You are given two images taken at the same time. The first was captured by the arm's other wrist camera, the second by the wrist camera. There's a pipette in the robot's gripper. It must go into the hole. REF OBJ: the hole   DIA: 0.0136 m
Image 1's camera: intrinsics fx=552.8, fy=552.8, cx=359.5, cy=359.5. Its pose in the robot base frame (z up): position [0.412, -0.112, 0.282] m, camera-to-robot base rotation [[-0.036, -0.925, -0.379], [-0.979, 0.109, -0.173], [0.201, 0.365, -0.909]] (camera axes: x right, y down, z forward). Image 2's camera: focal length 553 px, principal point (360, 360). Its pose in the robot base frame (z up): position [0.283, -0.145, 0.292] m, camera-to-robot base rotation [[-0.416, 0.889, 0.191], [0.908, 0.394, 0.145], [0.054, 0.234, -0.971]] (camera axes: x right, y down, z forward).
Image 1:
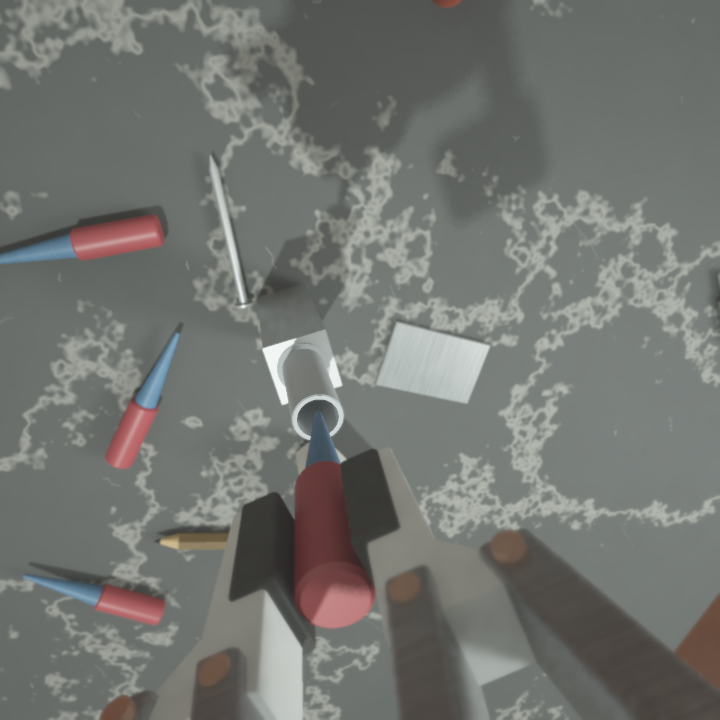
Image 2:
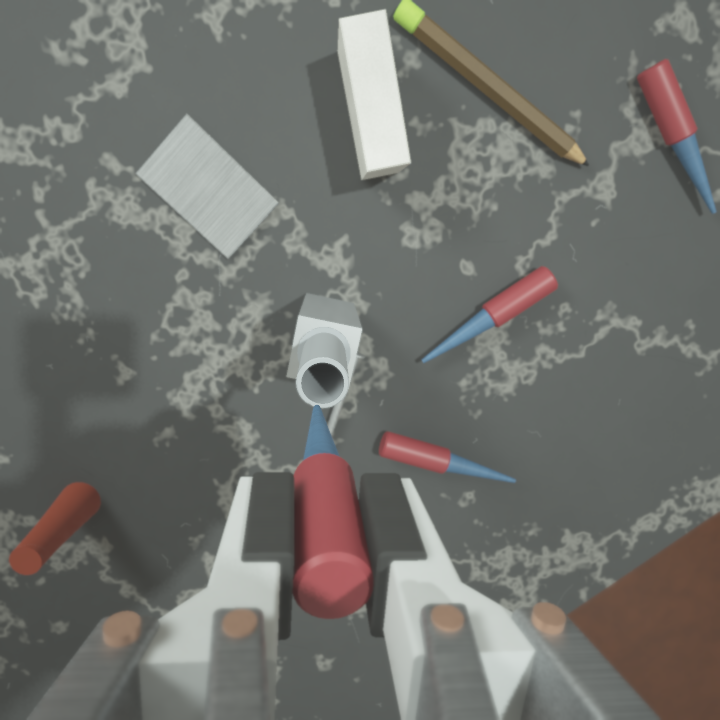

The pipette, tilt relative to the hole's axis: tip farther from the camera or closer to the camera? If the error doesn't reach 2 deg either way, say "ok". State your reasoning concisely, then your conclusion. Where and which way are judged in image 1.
Tip at (318, 414)
50 mm back along its center line: (327, 507)
If it were straight, that would be at (347, 516)
The difference has a component of 13.5 px closer to the camera
At about 3.68 px/mm, that's 13.5 / 3.68 = 3.7 mm
Its rear end leans asin(3.7 / 50) = 4° that way, so its tip points farther from the camera
Final answer: Farther
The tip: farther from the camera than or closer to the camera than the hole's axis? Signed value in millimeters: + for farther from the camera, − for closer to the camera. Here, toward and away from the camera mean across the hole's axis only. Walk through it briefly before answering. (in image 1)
Image 1: tip at (318, 414), hole at (318, 418)
Image 2: tip at (316, 407), hole at (322, 383)
Let g be the gap along the axis, d the offset away from image 1's camera, and s the offset to the right in image 1
s ≈ 0.4 mm
In image 1 it looks -1.3 mm out along the axis: 0.48 g + 0.88 d = -1.3
In image 2 it looks 7.5 mm out along the axis: 0.27 g - 0.94 d - 0.18 s = 7.5
Solving: g = 7.9 mm, d = -5.8 mm
Final answer: -5.8
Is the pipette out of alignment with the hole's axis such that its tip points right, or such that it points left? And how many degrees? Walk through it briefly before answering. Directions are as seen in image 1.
Tip at (318, 414)
50 mm back along its center line: (327, 507)
If it were straight, that would be at (347, 516)
The difference has a component of 17.6 px left
At about 4.56 px/mm, that's 17.6 / 4.56 = 3.9 mm
Its rear end leans asin(3.9 / 50) = 4° that way, so its tip points right
Final answer: Right, 4 deg
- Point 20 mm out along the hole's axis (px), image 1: (327, 450)
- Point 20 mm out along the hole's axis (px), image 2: (321, 403)
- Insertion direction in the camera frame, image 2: [-0.05, -0.23, 0.97]
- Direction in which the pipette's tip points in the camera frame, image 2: [-0.11, -0.32, 0.94]
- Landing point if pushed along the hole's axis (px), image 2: (317, 400)
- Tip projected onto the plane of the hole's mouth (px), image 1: (314, 402)
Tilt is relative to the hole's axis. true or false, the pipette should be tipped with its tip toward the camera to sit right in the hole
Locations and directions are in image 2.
false
